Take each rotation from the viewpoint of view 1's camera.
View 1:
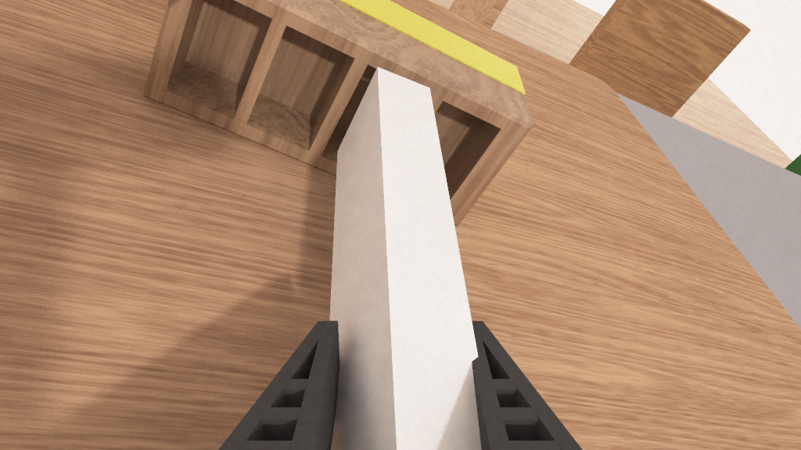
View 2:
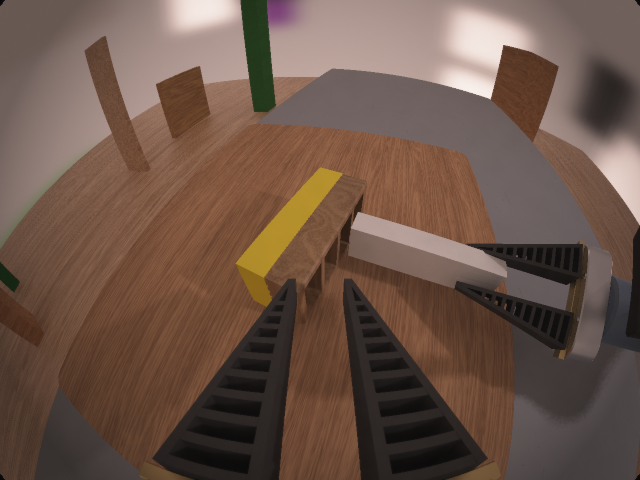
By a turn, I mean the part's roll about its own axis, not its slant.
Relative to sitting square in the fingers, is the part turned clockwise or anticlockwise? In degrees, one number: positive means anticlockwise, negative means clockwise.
-25.1
